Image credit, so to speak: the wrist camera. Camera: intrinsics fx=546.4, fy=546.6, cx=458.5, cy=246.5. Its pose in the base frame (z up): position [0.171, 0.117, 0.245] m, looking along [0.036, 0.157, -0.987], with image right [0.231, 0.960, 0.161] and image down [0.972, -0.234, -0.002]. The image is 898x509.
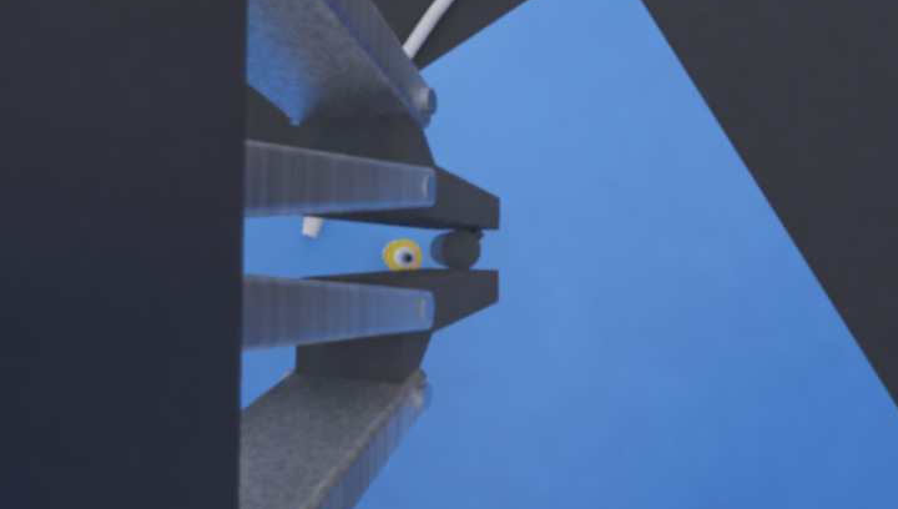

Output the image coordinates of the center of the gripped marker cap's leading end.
[446, 249]

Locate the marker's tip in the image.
[409, 258]

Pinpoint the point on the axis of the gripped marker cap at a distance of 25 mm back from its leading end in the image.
[459, 249]

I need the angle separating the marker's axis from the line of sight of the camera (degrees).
4°

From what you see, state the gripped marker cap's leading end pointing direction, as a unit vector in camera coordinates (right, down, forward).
[-0.16, 0.00, 0.99]

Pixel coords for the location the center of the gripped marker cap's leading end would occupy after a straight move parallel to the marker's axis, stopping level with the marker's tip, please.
[445, 249]

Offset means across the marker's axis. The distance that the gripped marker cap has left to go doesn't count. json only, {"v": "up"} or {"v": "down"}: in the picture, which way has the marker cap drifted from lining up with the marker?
{"v": "up"}

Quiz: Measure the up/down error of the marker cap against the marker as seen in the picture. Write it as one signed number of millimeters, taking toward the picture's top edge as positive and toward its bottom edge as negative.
+2.8 mm

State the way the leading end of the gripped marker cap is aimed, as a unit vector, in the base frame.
[0.00, 0.00, -1.00]

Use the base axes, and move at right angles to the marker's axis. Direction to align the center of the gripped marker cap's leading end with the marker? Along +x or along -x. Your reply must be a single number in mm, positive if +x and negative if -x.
+0.1

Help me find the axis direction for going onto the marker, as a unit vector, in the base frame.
[0.00, 0.00, -1.00]

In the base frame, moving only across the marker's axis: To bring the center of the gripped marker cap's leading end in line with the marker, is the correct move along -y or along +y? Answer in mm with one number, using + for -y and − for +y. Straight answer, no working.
+11.8
